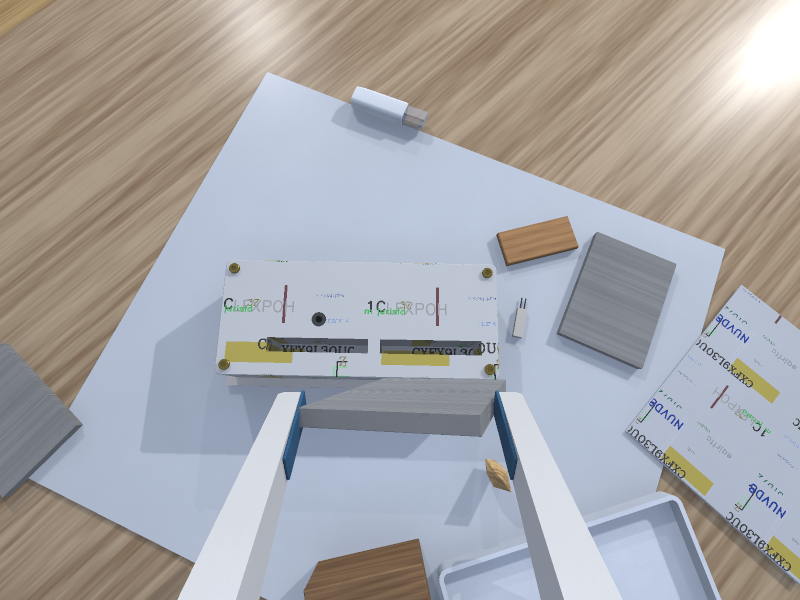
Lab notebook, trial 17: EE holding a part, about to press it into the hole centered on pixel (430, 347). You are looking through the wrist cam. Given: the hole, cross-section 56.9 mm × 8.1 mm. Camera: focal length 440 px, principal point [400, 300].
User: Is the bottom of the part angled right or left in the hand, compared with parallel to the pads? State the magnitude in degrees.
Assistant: 18 degrees right
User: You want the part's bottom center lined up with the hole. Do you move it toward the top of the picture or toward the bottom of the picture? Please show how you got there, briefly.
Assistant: Bottom at [442, 385], hole at [430, 347]
Gap along the axis ≈ 47.6 mm
Pushed straight in, it lands at [434, 388]
Its miss has a component of 40.9 px toward the bottom of the picture
Scale that way ≈ 1.82 px/mm
Offset = 40.9 / 1.82 = 22.5 mm
So: Up
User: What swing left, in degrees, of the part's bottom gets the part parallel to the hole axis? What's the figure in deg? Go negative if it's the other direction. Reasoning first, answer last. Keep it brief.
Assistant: Bottom at [442, 385]
50 mm back along its center line: [409, 405]
If it were straight, that would be at [457, 379]
The difference has a component of 47.4 px left
At about 3.0 px/mm, that's 47.4 / 3.0 = 15.8 mm
Its upper end leans asin(15.8 / 50) = 18° that way, so its bottom points right
So: +18
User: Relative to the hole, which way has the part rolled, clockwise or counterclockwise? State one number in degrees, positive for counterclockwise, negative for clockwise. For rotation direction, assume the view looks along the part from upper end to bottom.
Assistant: +1
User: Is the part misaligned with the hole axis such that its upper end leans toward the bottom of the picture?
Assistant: Yes
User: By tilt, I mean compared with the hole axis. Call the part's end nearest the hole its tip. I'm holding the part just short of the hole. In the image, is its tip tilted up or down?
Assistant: Up
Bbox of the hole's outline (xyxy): [379, 339, 481, 355]
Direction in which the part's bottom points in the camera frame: [0.32, 0.05, 0.95]
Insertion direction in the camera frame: [0.00, 0.22, 0.97]
